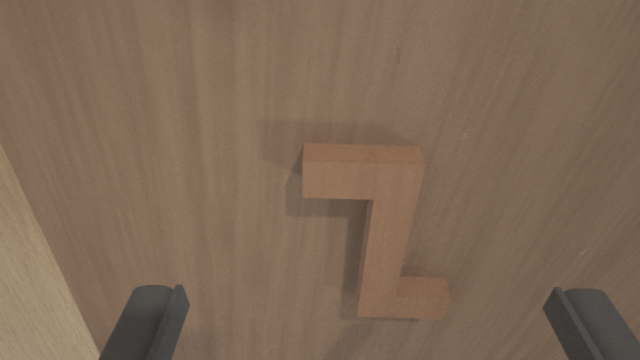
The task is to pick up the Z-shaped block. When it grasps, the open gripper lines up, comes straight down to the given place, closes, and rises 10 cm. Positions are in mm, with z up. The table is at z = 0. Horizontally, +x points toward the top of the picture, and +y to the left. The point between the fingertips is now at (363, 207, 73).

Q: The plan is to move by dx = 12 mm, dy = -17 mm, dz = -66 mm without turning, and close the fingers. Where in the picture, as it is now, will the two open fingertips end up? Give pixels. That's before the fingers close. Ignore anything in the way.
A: (271, 142) and (525, 141)

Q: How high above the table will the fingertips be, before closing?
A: 6 mm

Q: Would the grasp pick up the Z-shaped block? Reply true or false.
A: false
